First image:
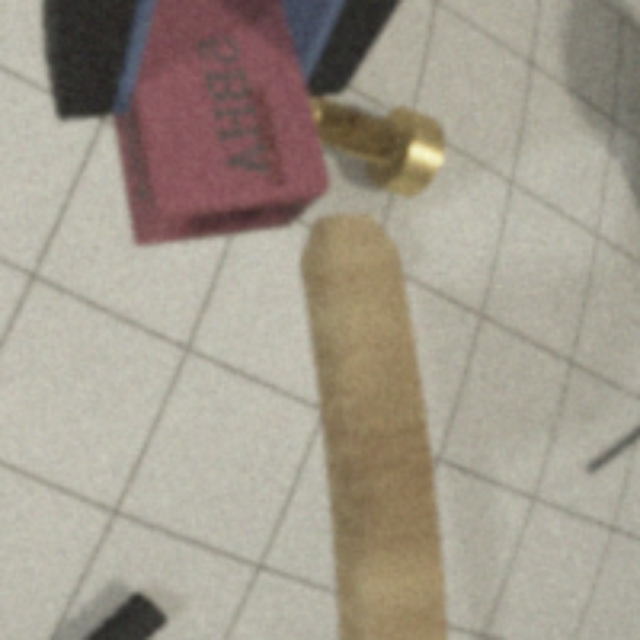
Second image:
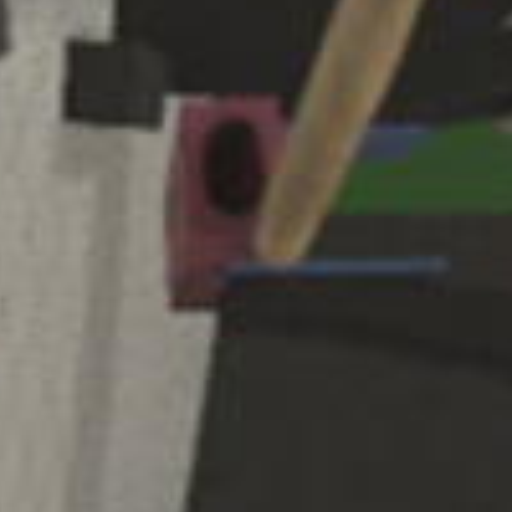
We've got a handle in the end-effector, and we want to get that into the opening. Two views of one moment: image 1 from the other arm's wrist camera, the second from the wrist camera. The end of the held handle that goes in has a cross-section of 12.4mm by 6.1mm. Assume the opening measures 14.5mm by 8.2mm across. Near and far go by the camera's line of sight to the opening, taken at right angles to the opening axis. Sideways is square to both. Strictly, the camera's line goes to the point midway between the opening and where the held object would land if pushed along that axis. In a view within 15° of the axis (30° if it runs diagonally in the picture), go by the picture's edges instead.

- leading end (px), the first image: (343,220)
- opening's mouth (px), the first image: (231,220)
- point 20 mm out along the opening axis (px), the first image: (263,400)
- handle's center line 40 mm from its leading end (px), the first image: (392,599)
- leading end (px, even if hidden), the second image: (279,232)
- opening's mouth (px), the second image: (233,164)
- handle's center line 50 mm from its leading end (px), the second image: (361,46)
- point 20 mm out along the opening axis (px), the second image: (249,106)
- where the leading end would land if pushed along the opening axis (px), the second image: (276,239)
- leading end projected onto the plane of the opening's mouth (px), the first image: (336,193)
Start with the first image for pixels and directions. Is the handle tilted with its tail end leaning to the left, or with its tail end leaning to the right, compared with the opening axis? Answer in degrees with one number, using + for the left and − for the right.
+2
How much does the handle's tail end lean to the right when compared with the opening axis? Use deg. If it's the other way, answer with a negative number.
-2
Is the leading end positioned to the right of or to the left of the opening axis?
right
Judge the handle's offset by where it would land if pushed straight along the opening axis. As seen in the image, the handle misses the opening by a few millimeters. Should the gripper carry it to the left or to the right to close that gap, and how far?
To the left, 12.0 mm
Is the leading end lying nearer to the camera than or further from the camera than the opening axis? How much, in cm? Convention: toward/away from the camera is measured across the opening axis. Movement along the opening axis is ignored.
nearer, 0.01 cm
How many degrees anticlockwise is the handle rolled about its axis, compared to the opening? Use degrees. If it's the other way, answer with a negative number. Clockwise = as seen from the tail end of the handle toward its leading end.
-16
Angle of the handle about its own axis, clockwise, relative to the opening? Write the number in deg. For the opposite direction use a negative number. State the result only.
+16
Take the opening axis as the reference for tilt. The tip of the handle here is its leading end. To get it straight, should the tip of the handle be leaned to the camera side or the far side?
Lean it 4° to the camera side.
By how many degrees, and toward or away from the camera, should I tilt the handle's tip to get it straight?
4 degrees, toward the camera.
